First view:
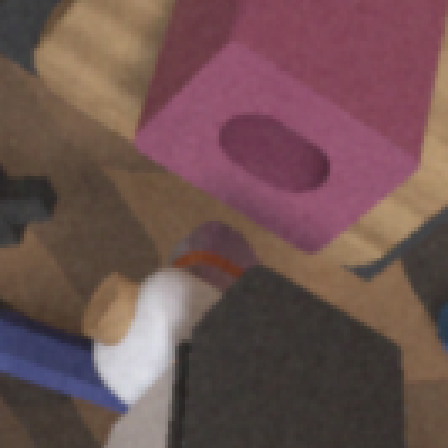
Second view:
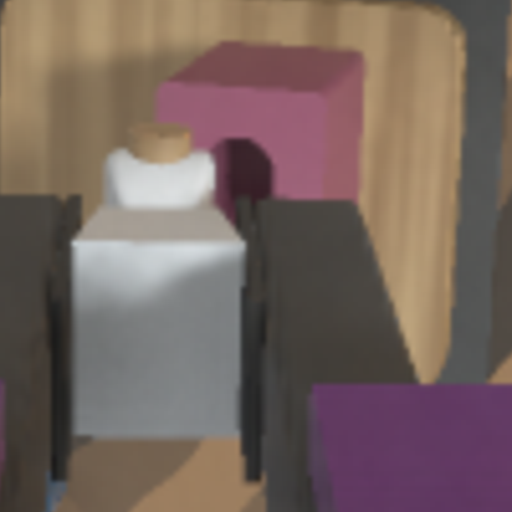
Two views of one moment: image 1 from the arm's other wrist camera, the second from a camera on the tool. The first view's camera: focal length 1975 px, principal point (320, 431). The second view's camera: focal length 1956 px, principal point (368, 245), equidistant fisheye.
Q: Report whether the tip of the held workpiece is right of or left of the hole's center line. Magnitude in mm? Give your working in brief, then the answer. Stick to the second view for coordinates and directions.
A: Tip at (159, 198), hole at (237, 189)
Gap along the axis ≈ 6.1 mm
Pushed straight in, it lands at (173, 184)
Its miss has a component of 63.9 px left
Scale that way ≈ 9.2 px/mm
Offset = 63.9 / 9.2 = 6.9 mm
Answer: 6.9 mm left
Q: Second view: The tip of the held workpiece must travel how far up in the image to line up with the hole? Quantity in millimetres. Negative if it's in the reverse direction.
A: -0.3
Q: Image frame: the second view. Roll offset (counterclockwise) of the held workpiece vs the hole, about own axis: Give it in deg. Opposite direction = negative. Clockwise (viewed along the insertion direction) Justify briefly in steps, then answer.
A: Across its tip, its midline runs from (144, 198) to (174, 198)
Matched to the hole, that would run from (144, 198) to (174, 198)
So it's rolled about 0°
Answer: 0
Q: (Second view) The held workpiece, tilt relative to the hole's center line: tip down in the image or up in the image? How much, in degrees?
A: 2° up
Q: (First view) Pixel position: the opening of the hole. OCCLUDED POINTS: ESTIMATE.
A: (274, 154)
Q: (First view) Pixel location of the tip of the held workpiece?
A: (221, 237)
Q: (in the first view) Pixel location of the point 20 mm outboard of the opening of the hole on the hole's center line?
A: (234, 316)
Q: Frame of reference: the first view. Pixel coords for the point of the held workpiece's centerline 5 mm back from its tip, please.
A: (219, 270)
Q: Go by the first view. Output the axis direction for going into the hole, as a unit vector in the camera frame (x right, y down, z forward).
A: [0.16, -0.79, 0.59]
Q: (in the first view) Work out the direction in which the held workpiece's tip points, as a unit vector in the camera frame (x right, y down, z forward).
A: [0.00, -0.67, 0.74]
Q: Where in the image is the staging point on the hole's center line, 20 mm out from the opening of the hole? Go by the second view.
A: (193, 238)
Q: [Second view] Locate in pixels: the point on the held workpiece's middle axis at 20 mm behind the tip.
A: (158, 255)
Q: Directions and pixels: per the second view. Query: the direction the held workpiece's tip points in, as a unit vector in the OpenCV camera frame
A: [-0.10, -0.29, 0.95]
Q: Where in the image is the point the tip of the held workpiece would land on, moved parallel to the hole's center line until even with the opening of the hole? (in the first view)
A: (234, 191)
